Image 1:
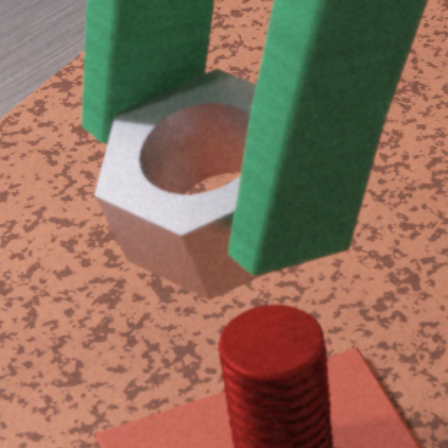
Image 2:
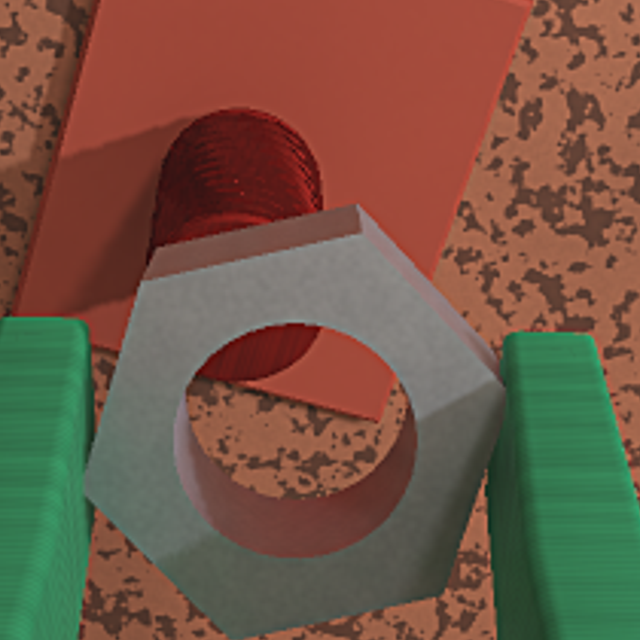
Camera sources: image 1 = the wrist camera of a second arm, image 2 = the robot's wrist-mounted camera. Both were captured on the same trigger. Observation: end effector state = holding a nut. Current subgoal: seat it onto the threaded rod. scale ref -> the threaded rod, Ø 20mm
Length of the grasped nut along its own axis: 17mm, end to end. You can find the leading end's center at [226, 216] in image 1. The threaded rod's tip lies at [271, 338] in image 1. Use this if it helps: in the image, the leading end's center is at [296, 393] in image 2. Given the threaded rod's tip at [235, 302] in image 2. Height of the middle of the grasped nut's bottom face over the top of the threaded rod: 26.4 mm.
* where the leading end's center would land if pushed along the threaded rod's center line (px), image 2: [293, 282]
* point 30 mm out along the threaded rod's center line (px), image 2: [230, 433]
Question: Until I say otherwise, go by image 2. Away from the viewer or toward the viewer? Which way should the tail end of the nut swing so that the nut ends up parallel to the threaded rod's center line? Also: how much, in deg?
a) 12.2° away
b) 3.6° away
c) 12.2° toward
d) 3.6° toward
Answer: a
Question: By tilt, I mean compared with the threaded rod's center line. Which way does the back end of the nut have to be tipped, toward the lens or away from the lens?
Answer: Away from the lens
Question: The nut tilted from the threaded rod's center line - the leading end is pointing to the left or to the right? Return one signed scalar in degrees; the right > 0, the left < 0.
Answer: 1.3
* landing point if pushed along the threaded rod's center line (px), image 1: [241, 327]
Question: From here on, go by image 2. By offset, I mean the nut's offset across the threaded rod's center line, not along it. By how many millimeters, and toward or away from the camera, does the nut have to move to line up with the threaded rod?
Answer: 2 mm away from the camera.
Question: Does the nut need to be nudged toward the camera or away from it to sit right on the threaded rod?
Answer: Away from it
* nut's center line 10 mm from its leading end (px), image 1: [211, 177]
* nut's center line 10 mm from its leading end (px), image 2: [296, 421]
